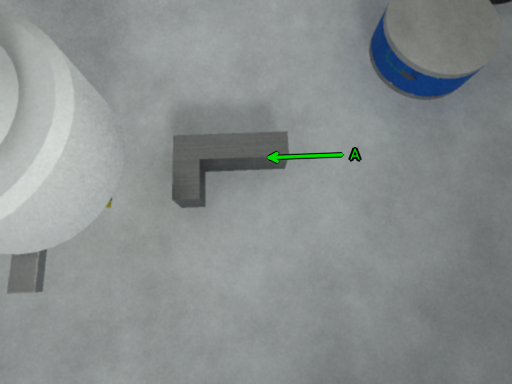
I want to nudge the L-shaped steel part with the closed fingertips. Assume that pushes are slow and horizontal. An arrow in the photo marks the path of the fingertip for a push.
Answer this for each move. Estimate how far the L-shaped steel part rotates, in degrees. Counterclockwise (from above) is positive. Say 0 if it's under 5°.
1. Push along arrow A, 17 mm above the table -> 0
